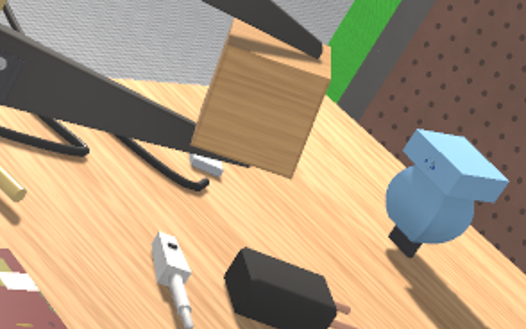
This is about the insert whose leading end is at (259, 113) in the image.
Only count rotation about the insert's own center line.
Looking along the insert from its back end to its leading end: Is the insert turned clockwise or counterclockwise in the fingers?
Clockwise
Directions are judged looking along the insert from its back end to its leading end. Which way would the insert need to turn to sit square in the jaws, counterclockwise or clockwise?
Counterclockwise
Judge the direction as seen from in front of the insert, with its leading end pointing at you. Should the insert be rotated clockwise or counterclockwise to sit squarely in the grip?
Clockwise
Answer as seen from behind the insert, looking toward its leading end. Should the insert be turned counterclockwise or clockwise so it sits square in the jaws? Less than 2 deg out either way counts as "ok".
Counterclockwise
